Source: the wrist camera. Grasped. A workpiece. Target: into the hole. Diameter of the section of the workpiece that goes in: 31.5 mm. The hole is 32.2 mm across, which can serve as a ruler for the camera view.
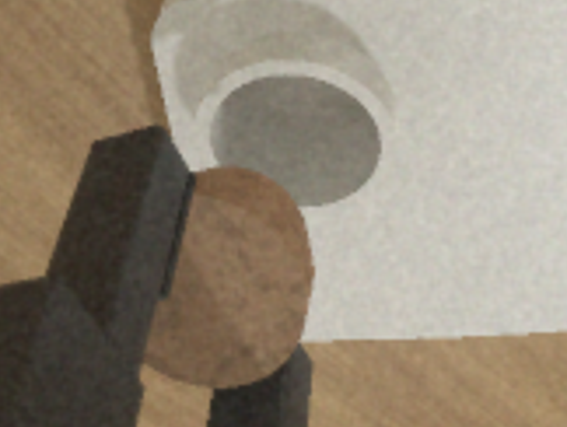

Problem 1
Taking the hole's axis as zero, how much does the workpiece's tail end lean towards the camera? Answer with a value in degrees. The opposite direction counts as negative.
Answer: 18.8
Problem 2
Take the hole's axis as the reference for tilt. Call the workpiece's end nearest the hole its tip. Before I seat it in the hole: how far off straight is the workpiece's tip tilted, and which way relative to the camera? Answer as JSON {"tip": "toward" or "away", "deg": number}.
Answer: {"tip": "away", "deg": 18.8}
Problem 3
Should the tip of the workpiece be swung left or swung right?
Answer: It should be swung left.
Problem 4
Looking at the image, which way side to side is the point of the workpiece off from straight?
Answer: Right
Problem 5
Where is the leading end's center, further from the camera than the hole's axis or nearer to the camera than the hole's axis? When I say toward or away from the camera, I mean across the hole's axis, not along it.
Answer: Further
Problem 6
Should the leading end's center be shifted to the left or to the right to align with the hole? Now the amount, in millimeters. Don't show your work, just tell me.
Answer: Right, 7.6 mm
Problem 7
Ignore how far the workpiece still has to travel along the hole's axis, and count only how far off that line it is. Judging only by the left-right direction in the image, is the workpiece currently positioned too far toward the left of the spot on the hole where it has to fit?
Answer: Yes
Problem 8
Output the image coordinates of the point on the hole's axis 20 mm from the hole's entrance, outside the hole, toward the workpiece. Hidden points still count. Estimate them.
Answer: (283, 216)
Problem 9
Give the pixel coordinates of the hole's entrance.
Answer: (294, 144)
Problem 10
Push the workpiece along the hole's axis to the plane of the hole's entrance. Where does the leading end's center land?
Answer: (252, 147)
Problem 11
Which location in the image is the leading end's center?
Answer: (235, 234)
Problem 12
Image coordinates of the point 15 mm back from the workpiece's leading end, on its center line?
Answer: (212, 271)
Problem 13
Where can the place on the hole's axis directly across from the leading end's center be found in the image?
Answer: (281, 231)
